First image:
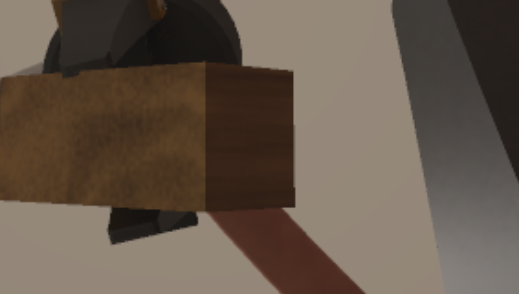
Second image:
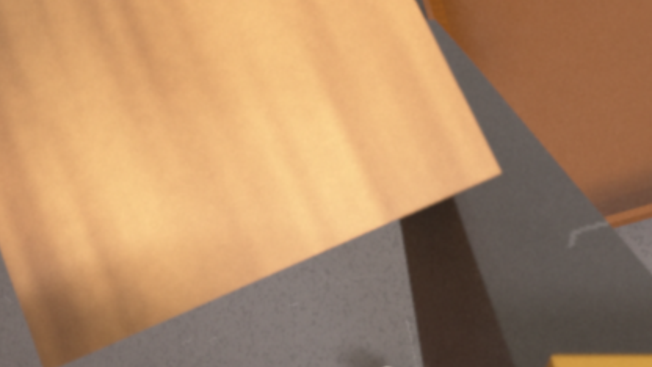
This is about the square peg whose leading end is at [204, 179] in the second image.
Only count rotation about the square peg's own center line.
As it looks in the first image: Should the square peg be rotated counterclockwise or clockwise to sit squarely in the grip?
counterclockwise
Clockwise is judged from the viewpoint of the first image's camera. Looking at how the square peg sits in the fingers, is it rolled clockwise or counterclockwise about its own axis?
clockwise
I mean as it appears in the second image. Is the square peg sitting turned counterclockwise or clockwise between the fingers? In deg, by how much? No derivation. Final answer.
counterclockwise, 23°
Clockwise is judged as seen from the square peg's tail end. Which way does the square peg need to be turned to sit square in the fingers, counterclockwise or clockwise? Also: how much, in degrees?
clockwise, 23°
